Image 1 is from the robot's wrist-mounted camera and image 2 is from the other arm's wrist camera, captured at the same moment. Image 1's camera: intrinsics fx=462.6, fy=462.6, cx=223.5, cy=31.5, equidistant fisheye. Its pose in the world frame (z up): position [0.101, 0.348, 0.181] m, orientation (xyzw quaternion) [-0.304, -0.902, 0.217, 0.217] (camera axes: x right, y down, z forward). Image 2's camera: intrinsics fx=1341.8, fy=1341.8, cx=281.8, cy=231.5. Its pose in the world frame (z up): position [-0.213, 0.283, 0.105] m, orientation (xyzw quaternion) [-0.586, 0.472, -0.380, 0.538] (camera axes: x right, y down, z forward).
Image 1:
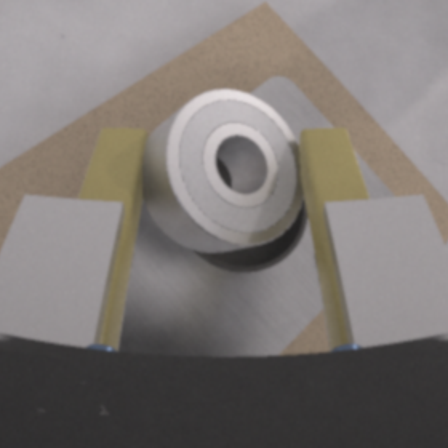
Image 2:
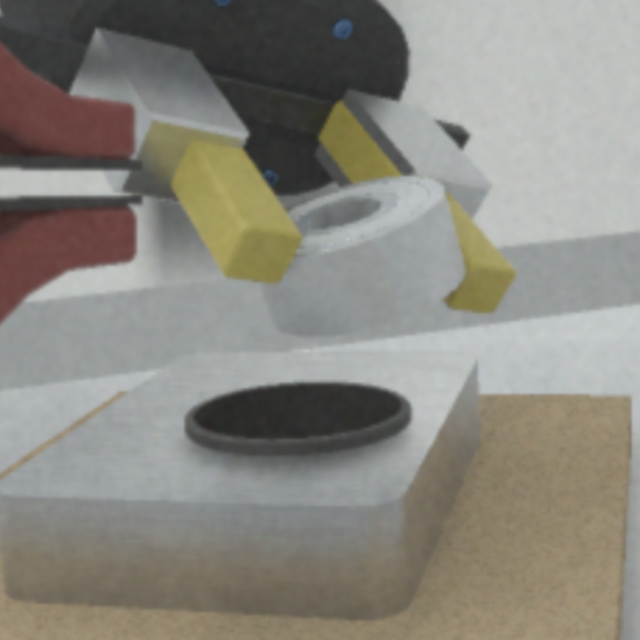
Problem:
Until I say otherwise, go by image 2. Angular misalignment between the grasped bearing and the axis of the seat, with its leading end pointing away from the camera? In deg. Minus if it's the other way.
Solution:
10
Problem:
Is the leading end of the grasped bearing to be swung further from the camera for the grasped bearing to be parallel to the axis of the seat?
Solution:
no
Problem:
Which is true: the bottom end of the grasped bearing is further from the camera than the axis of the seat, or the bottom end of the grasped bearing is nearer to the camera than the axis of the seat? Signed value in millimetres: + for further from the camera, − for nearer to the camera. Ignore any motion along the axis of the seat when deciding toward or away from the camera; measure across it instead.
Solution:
8.6
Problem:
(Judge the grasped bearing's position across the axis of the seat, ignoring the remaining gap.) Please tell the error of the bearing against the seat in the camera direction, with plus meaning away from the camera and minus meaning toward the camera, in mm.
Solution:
+8.6 mm
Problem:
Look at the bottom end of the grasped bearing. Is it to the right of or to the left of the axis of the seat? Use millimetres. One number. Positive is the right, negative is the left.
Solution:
15.8
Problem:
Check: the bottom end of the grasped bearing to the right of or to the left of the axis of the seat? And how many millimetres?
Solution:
15.8 mm right
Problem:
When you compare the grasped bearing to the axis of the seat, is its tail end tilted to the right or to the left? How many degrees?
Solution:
12° left
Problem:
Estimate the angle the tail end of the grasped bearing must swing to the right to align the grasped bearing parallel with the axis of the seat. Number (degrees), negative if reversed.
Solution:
12
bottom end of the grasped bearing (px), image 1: (208, 180)
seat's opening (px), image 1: (245, 204)
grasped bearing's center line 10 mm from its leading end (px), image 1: (226, 171)
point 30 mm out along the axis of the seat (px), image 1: (278, 182)
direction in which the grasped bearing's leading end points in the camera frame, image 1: [-0.51, 0.48, 0.71]
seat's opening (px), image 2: (297, 409)
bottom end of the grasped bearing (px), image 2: (367, 292)
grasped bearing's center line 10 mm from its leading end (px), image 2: (354, 248)
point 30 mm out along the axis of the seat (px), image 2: (288, 264)
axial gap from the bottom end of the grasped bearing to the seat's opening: 21.9 mm
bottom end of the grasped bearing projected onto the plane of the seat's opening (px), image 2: (372, 394)
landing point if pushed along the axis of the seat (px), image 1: (192, 195)
